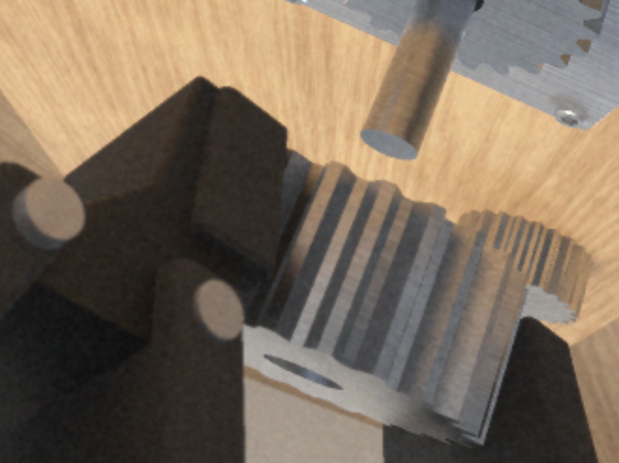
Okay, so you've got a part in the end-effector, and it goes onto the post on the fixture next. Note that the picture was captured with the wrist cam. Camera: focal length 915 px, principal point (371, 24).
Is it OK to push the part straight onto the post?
Yes. It's lined up and straight, so slide it straight on.
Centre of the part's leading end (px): (359, 229)
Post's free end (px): (388, 145)
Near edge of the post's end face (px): (392, 134)
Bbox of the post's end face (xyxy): [360, 129, 417, 160]
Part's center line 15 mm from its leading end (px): (311, 351)
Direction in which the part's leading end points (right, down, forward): [0.36, -0.82, 0.45]
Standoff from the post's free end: 12 mm
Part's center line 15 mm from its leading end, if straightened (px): (311, 351)
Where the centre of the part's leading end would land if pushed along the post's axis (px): (393, 145)
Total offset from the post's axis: 1 mm
